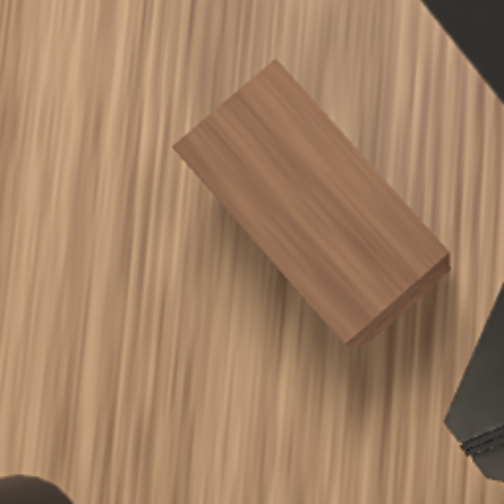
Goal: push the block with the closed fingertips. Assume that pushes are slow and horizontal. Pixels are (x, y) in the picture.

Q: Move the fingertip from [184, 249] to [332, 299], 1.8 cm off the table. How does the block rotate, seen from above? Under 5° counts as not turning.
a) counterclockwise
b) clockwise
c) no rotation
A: a

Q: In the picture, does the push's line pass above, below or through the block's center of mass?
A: Below it

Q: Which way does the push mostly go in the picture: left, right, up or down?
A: right
